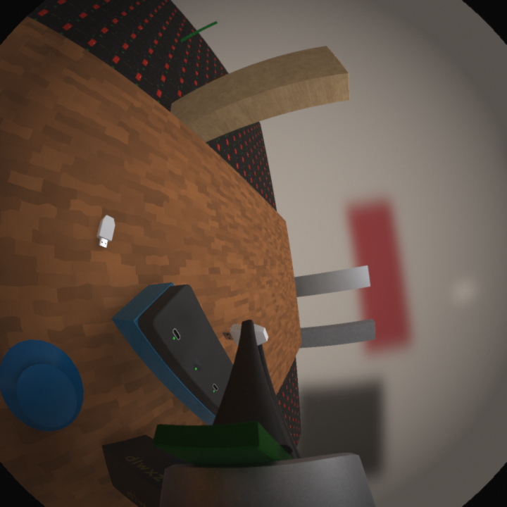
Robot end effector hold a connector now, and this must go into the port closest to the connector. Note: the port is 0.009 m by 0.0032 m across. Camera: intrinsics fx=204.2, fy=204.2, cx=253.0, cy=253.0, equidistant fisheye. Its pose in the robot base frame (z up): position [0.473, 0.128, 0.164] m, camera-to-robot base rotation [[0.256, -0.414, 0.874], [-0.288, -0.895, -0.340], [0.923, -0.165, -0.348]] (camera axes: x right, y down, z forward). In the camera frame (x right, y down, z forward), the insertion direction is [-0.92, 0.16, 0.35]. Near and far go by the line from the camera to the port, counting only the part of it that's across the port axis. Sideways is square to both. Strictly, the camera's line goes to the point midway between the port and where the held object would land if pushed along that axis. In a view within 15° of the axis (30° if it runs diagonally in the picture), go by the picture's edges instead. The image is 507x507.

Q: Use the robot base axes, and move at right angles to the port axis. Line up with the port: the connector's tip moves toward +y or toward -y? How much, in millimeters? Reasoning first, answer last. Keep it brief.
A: Move toward the bottom of the picture ≈ 1.4 mm, along [-0.72, -0.69, 0.00]
Move away from the viewer ≈ -0.4 mm, along [0.69, -0.72, 0.00]
y: 1.4 × -0.69 + -0.4 × -0.72 = -0.7 mm
Final answer: 0.7 mm -y
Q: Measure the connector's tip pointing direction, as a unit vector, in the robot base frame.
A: [0.00, 0.00, -1.00]
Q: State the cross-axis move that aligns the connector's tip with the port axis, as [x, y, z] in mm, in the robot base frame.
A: [-1.3, -0.6, 0.0]
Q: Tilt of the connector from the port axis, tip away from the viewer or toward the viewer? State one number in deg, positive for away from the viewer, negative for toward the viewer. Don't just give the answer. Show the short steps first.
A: If it were straight, the connector would be seen about 59° from end-on
It's seen about 59° from end-on
Its back end leans 59 - 59 = 0°
Final answer: 0
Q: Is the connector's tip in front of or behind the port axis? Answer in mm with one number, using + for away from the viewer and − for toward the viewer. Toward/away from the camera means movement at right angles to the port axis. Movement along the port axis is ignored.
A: 0.4
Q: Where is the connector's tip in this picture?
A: [224, 334]
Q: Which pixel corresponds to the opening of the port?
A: [176, 334]
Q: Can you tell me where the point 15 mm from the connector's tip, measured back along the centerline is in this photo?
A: [246, 334]
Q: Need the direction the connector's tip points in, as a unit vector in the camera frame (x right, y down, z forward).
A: [-0.92, 0.16, 0.35]
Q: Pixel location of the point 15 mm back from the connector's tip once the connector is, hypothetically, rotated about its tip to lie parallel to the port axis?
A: [246, 334]
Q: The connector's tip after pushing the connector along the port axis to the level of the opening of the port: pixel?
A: [177, 332]
